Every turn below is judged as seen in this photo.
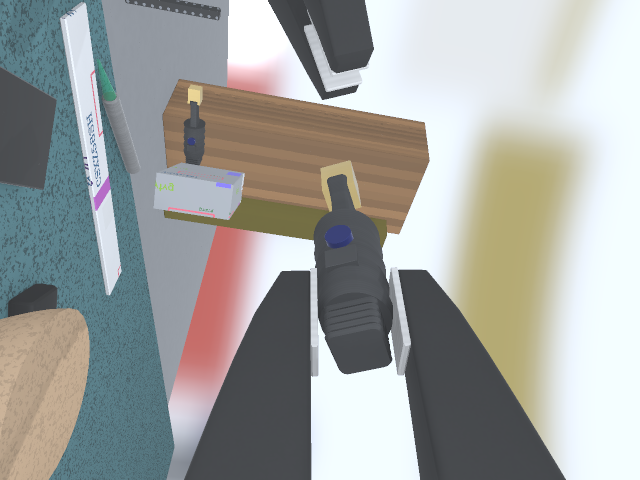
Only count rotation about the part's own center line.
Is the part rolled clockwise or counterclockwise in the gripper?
counterclockwise
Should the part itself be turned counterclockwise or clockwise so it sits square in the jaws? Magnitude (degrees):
17° clockwise
